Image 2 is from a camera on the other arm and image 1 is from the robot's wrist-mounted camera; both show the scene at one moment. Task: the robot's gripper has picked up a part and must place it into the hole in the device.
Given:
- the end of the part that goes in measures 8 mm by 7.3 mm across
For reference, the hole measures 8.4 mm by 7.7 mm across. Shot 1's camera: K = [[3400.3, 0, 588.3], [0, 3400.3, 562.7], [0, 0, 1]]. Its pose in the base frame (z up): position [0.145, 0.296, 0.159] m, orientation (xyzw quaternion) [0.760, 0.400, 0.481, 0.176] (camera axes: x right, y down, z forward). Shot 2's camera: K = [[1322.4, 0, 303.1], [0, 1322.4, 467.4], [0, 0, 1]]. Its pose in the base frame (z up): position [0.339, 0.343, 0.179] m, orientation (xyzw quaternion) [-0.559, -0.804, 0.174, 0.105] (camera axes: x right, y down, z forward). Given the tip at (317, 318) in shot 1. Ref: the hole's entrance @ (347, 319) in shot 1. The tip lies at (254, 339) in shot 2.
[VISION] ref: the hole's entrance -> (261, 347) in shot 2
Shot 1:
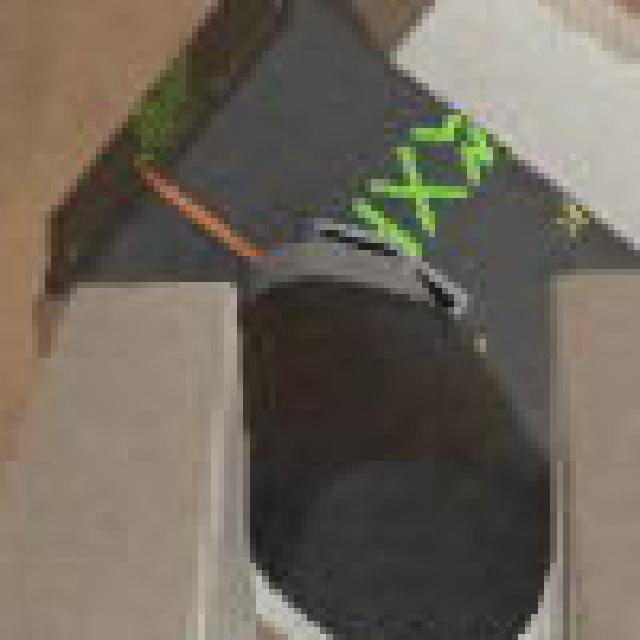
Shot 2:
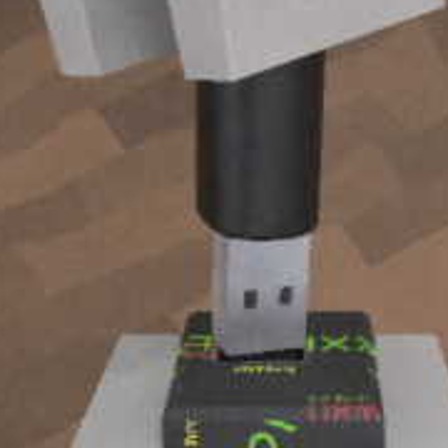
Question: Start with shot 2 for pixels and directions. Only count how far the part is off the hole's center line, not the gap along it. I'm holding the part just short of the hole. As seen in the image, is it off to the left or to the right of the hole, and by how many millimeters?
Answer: To the left, 0.7 mm
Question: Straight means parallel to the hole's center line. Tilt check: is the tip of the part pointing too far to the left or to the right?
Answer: left
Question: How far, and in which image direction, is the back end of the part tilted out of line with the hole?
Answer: 2° to the right
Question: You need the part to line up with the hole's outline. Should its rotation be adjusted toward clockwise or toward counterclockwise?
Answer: It should be adjusted toward clockwise.
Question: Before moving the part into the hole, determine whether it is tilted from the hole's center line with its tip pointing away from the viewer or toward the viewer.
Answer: away
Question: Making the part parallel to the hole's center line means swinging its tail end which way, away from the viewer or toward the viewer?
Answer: away
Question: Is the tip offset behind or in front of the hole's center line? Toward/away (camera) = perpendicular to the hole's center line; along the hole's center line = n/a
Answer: behind
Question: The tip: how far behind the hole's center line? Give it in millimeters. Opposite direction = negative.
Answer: 1.3
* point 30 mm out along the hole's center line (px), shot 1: (400, 524)
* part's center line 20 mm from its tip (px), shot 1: (372, 445)
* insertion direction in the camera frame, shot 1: [-0.14, -0.35, 0.93]
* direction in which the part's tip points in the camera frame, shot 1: [-0.19, -0.34, 0.92]
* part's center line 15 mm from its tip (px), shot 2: (257, 190)
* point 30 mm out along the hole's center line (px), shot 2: (257, 26)
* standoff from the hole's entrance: 0.4 mm
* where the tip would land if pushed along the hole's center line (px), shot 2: (254, 343)
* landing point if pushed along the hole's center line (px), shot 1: (316, 315)
